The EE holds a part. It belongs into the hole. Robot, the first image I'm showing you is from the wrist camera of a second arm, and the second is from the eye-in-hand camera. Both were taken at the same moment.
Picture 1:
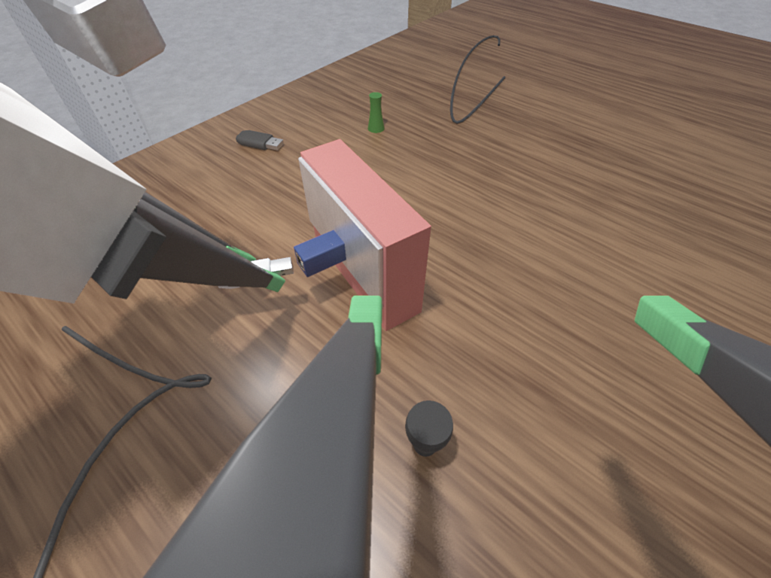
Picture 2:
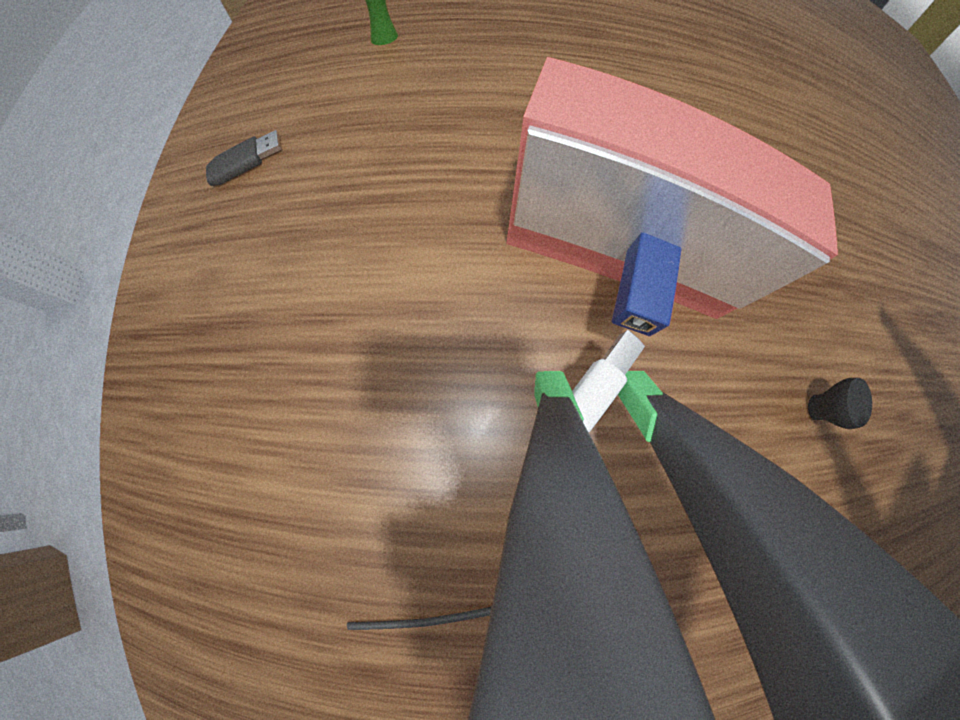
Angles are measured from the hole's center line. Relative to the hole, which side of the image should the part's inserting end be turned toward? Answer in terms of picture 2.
Left

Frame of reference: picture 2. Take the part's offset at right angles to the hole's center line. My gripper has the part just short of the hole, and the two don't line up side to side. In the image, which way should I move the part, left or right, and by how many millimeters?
Right, 1 mm
